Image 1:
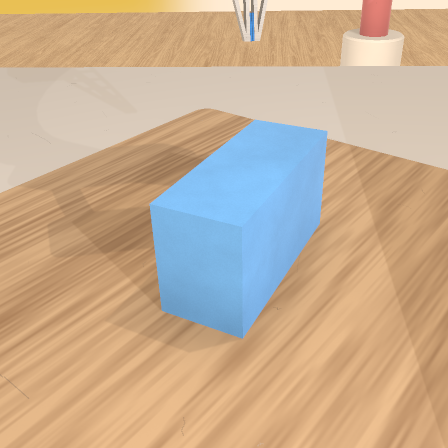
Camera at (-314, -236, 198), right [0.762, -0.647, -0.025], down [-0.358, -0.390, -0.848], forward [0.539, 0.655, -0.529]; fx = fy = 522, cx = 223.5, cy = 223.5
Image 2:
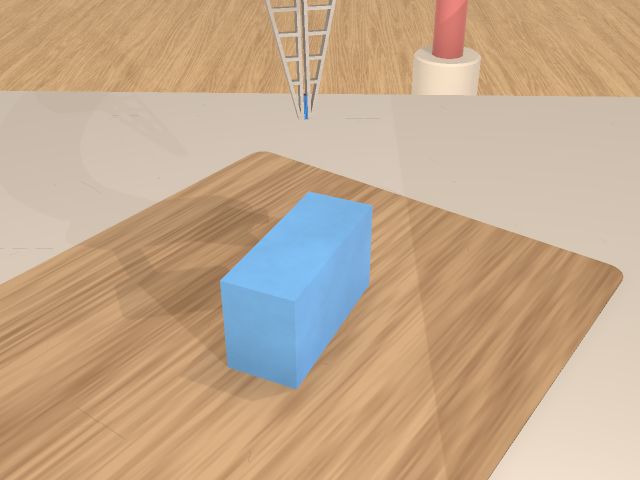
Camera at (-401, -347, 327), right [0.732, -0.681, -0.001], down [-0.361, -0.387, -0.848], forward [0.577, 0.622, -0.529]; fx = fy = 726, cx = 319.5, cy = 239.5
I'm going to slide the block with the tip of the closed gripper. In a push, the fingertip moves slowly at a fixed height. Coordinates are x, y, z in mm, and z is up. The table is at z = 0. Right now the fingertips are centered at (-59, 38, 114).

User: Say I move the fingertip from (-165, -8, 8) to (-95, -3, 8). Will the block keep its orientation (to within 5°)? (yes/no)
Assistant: no
